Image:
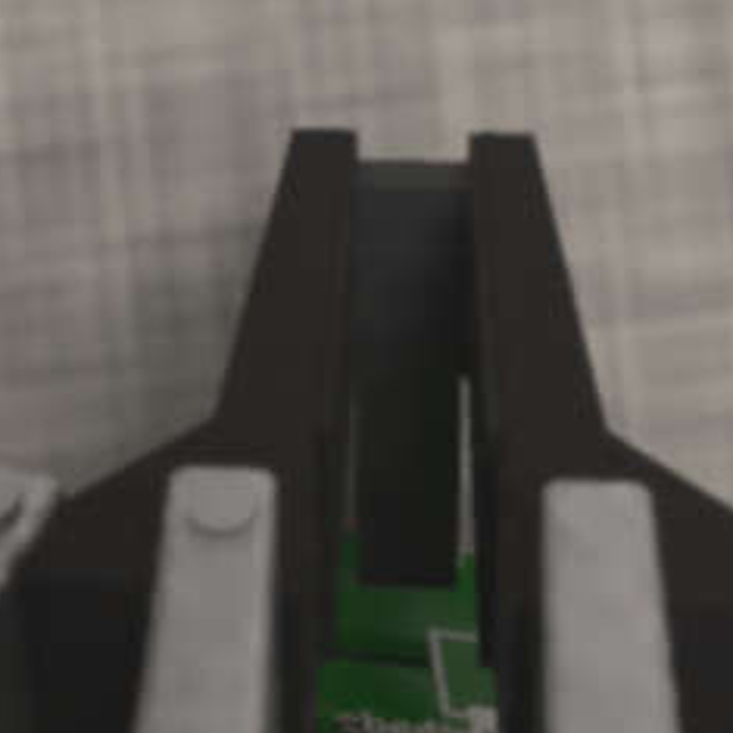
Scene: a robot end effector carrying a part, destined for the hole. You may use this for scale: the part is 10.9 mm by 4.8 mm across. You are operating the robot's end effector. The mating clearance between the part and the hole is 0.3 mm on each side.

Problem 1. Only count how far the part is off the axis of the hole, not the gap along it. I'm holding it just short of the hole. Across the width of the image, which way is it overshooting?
To the right.

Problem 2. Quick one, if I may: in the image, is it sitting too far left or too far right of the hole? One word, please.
right

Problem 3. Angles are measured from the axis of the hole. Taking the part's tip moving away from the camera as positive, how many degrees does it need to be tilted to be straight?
-21°

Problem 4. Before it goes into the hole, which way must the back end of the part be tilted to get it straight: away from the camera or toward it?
The back end must be tilted 21° away from the camera.

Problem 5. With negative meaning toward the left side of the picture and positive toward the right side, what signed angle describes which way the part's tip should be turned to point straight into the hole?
-7°

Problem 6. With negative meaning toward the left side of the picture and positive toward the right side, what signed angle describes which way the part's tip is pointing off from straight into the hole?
+7°

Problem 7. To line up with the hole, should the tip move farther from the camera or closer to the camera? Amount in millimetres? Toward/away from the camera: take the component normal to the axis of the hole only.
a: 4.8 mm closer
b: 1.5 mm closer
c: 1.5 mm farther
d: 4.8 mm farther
a

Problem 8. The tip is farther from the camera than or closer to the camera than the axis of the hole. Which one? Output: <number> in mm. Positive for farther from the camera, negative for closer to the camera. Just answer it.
4.8
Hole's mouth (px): [376, 647]
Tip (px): [407, 568]
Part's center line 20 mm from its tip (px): [409, 419]
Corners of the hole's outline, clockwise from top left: [323, 625], [427, 640], [432, 671], [323, 655]
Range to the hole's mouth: 16.0 cm
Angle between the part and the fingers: 90 degrees

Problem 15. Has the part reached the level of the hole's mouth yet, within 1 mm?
No
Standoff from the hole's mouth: 6.2 mm
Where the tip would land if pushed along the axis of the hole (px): [398, 626]
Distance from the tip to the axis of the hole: 5.2 mm
